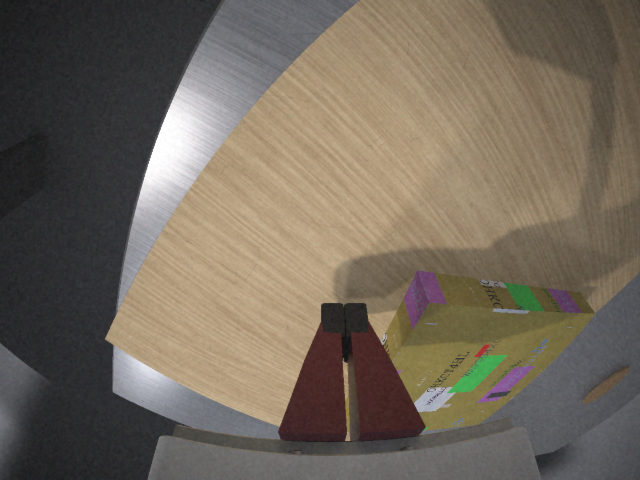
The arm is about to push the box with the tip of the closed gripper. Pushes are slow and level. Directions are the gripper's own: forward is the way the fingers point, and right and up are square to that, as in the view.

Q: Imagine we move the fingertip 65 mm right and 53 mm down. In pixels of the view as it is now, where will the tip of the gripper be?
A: (438, 369)

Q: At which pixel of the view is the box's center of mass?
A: (461, 376)

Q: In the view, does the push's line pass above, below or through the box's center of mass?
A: Through it

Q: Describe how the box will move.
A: It slides along with almost no turn.

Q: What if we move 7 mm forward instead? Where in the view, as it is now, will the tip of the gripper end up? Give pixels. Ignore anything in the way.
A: (342, 306)
